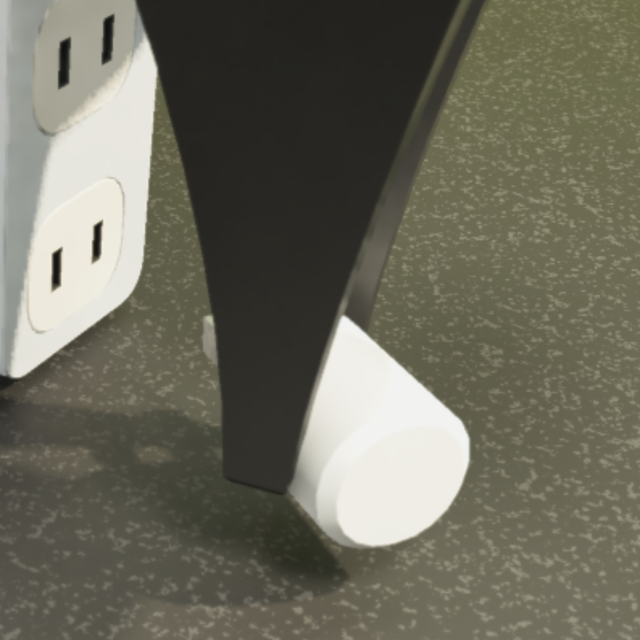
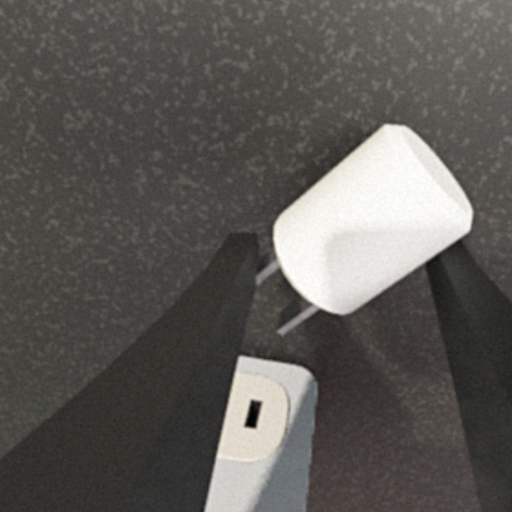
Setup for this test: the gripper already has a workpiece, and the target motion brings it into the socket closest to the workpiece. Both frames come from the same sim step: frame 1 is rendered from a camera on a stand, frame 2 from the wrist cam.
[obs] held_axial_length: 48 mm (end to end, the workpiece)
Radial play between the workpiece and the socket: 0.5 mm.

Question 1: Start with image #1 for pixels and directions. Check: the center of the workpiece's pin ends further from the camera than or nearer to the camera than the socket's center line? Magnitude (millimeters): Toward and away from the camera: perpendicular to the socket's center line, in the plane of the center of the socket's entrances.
3 mm nearer

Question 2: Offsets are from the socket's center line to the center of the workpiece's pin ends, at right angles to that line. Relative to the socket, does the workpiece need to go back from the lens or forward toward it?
Back from the lens, 3 mm.

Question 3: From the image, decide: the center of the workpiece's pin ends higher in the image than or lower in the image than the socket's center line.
lower

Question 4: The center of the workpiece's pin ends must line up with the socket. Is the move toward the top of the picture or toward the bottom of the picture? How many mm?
2 mm up

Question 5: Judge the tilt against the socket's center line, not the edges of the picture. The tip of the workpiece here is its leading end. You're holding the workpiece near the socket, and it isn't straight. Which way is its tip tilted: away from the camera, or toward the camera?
away

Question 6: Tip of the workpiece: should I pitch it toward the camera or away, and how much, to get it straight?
Toward, 31°
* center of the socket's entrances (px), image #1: (77, 255)
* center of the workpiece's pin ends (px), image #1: (243, 324)
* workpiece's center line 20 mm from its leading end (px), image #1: (303, 386)
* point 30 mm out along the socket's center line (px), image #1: (229, 307)
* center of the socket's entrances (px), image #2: (228, 409)
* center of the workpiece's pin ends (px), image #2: (258, 307)
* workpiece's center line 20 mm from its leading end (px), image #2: (324, 255)
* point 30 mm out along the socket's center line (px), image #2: (239, 319)
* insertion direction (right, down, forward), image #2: [-0.20, 0.87, 0.45]
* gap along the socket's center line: 35 mm
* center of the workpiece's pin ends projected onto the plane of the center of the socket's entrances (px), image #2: (242, 412)
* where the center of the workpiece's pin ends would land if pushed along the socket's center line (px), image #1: (65, 263)
